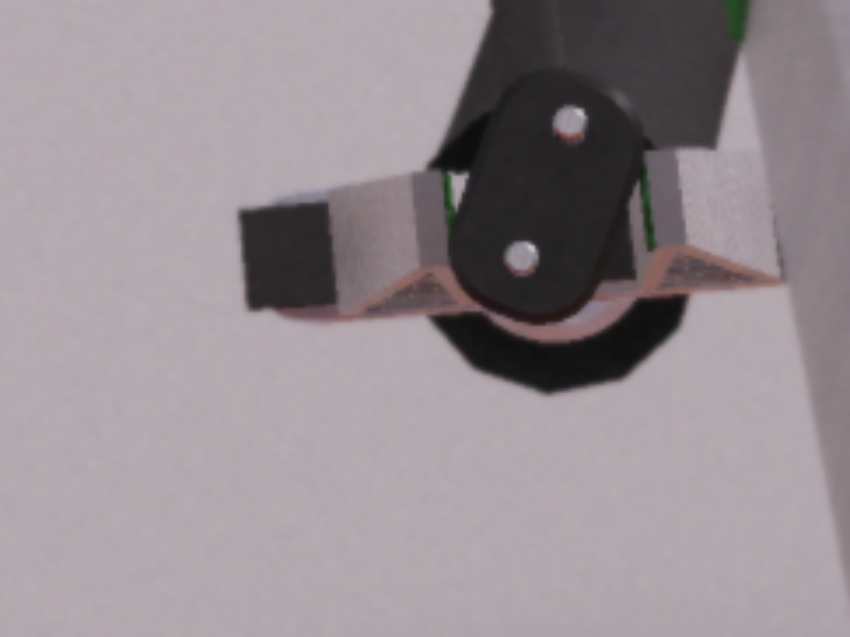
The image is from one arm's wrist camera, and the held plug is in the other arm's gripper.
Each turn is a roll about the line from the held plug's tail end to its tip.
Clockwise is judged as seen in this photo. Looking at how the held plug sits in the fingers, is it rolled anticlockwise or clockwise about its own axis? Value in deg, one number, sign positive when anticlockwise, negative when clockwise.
-26.0
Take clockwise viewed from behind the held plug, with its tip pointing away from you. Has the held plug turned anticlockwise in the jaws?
Yes
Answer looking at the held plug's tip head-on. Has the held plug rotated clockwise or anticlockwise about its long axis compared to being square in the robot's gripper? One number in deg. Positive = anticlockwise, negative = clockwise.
-26.0
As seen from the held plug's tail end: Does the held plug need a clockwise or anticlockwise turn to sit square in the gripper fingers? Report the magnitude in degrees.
Clockwise, 26.0°
